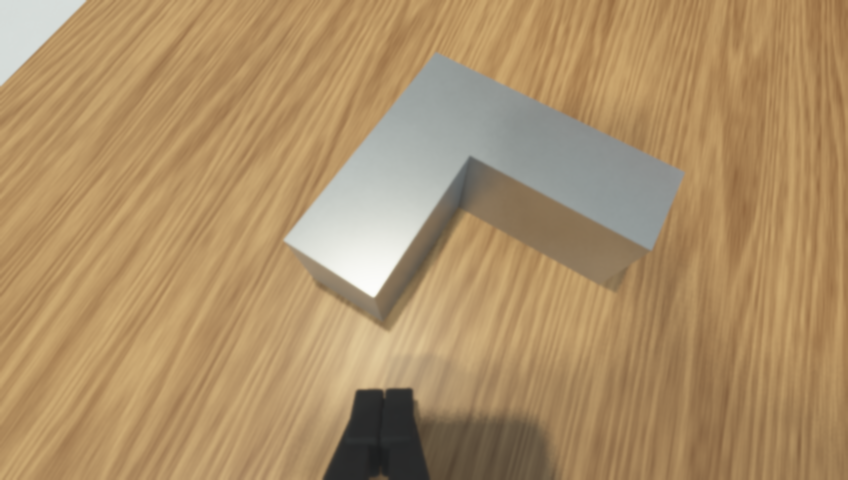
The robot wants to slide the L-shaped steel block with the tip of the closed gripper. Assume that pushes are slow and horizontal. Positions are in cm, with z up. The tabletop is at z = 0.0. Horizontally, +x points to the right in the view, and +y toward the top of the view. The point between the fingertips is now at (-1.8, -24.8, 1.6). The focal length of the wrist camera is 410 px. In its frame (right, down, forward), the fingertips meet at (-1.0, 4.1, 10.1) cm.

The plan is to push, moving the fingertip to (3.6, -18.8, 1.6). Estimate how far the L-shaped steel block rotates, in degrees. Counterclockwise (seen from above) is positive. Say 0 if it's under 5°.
23

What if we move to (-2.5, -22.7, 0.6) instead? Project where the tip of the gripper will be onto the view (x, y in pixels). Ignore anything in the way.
(366, 326)

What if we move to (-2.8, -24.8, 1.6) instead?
(344, 404)
